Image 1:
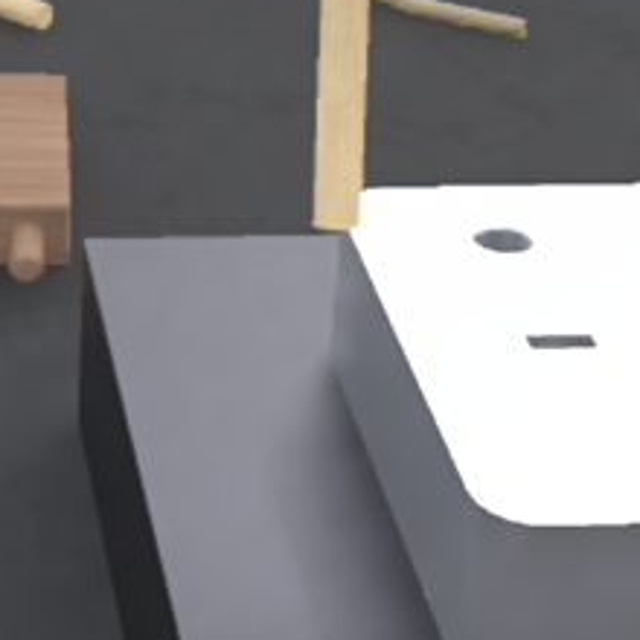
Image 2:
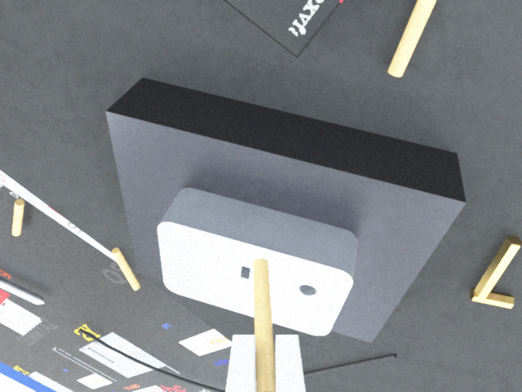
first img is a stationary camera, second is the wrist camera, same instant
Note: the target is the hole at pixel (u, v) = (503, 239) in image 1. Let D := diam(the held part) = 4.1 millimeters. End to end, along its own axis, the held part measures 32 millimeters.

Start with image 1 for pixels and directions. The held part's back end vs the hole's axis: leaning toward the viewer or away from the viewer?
Away
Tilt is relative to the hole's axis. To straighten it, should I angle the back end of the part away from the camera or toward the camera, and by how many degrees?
Toward the camera, 17 degrees
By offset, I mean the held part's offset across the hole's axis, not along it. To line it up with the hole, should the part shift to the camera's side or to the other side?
the other side
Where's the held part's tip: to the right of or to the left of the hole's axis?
Left
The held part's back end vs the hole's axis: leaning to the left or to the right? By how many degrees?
Left, 4°
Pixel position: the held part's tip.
(336, 226)
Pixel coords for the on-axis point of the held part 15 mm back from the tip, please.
(343, 52)
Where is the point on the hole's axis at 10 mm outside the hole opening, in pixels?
(515, 143)
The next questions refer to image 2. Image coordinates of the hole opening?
(307, 290)
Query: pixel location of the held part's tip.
(260, 262)
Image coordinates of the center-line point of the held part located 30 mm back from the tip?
(266, 385)
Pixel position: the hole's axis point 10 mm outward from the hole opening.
(301, 319)
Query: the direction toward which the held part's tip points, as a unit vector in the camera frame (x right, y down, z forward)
[-0.05, -0.71, 0.70]
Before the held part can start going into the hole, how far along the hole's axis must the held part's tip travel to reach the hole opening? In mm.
9.1 mm
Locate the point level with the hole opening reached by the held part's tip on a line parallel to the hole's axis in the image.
(269, 236)
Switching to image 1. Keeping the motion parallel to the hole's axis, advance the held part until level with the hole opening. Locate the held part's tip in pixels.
(328, 318)
